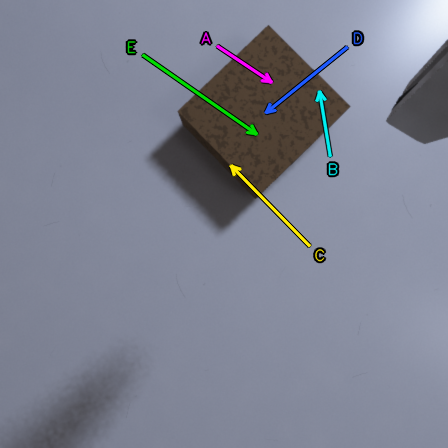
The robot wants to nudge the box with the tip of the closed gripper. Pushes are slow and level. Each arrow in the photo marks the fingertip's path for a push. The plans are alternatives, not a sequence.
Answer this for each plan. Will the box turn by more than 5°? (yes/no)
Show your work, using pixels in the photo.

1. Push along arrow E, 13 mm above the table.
Center of mass: [261, 116]
Path: [143, 55] to [256, 133]
Looking along the push, its line passes 13 mm right of the center of mass.
Pushing on the right turns it counterclockwise.
Answer: yes

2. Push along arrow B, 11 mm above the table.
Center of mass: [261, 116]
Path: [330, 155] to [319, 92]
Looking along the push, its line passes 41 mm right of the center of mass.
Pushing on the right turns it counterclockwise.
Answer: yes
